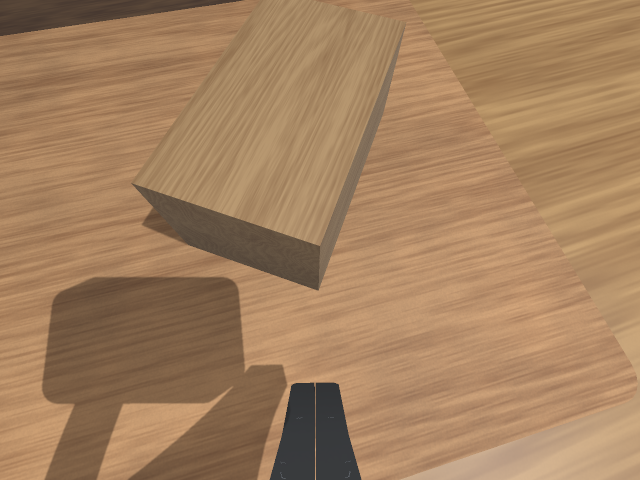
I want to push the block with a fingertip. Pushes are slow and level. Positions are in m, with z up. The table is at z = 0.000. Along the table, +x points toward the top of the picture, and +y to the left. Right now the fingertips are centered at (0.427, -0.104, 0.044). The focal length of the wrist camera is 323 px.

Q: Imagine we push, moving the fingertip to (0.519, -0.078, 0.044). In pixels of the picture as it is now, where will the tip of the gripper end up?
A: (246, 129)

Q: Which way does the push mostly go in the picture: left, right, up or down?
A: up

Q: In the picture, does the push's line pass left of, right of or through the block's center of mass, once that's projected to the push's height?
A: Left of it

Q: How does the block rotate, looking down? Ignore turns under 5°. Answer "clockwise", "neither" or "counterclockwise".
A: clockwise
